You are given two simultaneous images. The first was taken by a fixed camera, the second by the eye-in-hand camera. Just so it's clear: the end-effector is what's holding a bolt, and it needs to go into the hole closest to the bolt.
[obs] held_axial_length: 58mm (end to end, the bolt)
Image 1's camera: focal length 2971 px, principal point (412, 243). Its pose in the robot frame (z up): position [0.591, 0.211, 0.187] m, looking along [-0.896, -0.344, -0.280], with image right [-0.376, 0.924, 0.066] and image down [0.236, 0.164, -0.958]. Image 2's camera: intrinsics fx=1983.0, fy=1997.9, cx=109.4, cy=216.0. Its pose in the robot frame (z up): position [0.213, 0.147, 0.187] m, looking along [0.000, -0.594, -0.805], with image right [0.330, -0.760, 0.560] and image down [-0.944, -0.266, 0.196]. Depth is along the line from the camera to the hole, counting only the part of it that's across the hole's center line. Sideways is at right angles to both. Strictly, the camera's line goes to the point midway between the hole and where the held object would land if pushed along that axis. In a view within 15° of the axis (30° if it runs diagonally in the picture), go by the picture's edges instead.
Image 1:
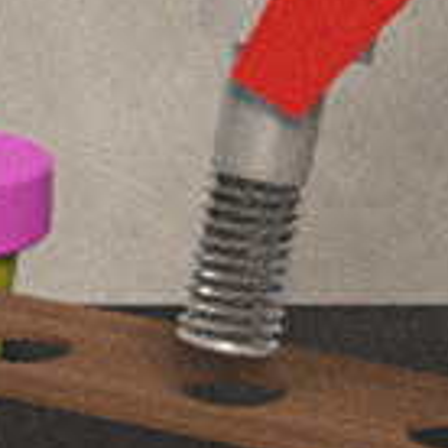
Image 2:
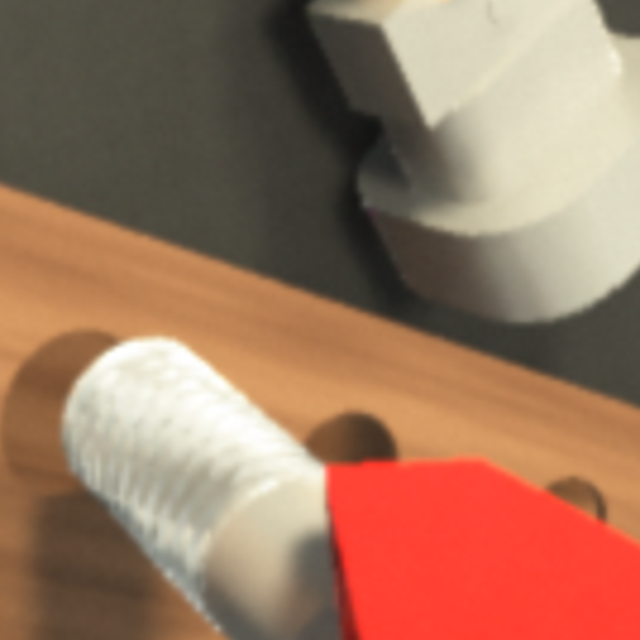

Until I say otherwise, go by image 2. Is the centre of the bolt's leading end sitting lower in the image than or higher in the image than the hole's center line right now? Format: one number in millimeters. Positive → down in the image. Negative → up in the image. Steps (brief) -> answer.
Tip at (133, 413), hole at (73, 413)
Gap along the axis ≈ 7.8 mm
Pushed straight in, it lands at (87, 391)
Its miss has a component of 25.5 px up in the image
Scale that way ≈ 10.41 px/mm
Offset = 25.5 / 10.41 = 2.4 mm
Answer: -2.4
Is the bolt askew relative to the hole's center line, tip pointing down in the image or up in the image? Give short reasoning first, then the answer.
Tip at (133, 413)
30 mm back along its center line: (297, 573)
If it were straight, that would be at (342, 515)
The difference has a component of 71.4 px down in the image
At about 12.4 px/mm, that's 71.4 / 12.4 = 5.8 mm
Its back end leans asin(5.8 / 30) = 11° that way, so its tip points up in the image
Answer: up
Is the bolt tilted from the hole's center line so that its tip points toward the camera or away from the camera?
away
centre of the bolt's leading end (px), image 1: (225, 344)
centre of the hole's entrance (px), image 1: (233, 389)
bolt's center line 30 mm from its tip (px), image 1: (262, 153)
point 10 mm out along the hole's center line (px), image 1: (237, 327)
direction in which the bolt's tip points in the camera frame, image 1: [-0.20, 0.97, 0.13]
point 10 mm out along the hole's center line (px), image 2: (132, 443)
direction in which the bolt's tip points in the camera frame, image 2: [-0.44, -0.35, 0.83]
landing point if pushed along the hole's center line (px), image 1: (223, 392)
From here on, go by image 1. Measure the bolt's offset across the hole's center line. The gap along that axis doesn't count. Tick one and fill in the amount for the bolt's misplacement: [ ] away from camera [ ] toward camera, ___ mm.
Toward camera, 1.9 mm
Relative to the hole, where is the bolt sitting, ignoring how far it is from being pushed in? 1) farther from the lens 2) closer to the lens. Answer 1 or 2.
2
